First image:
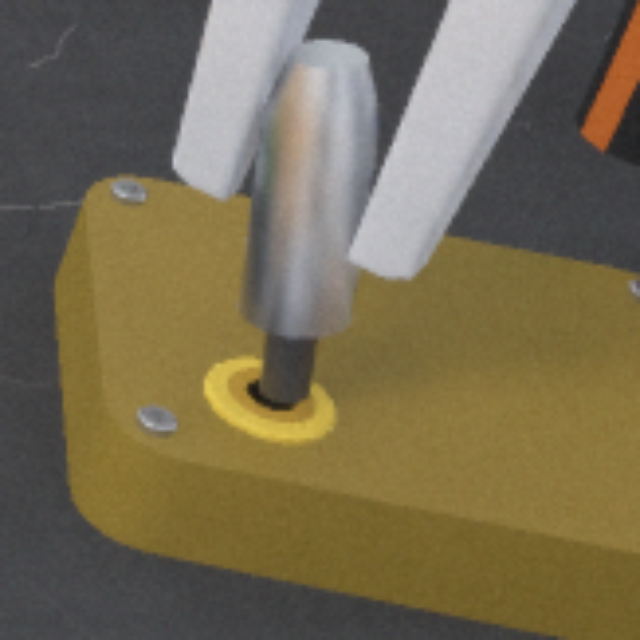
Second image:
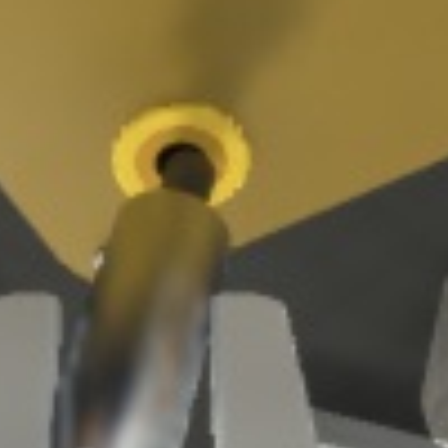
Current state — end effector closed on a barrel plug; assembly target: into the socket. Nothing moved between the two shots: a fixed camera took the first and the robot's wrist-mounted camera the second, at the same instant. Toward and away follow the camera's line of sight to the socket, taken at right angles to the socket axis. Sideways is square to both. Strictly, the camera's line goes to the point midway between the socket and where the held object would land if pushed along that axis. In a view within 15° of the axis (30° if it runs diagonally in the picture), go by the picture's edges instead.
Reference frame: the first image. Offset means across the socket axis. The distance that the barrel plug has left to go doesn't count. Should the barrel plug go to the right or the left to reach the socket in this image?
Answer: The left
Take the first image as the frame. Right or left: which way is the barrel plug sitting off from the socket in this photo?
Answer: right
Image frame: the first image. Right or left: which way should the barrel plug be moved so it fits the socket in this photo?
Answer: left
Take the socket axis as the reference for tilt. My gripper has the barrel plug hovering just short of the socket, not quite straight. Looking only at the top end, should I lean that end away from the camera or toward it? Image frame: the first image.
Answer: Toward the camera.
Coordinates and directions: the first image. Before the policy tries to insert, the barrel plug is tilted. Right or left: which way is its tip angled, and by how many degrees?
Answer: Right, 12 degrees
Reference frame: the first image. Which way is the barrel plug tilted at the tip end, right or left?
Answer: Right
